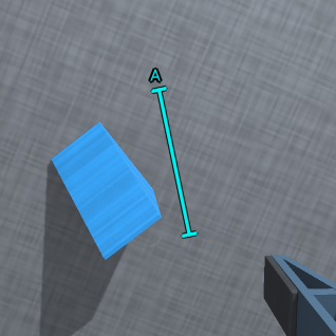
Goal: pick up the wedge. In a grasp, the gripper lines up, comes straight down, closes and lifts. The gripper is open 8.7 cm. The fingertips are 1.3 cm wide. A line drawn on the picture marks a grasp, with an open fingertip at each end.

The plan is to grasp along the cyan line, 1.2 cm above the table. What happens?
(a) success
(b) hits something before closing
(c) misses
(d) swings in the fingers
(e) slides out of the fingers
c
